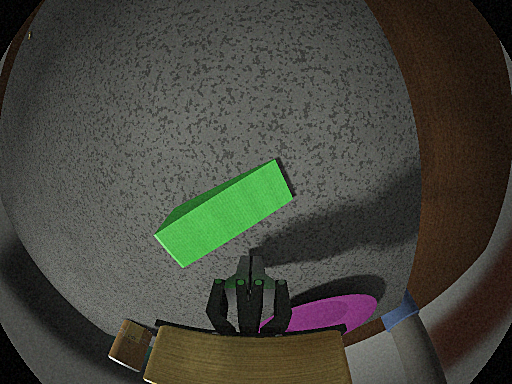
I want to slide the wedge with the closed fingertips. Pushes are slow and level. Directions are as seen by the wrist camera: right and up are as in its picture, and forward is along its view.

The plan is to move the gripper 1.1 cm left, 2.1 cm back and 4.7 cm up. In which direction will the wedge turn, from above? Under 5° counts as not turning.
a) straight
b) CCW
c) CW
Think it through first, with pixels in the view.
The push goes from [251, 265] to [233, 213].
In the view, it goes mostly up.
The center of mass is at [211, 218]. Projected to the push's height, it's at [213, 213].
The push's line passes right of the center of mass.
Pushing up, right of the center of mass, turns it counterclockwise.
Answer: b

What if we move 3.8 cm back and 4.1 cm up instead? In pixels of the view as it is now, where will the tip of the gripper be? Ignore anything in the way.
[250, 226]

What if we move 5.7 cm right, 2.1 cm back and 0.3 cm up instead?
[327, 269]
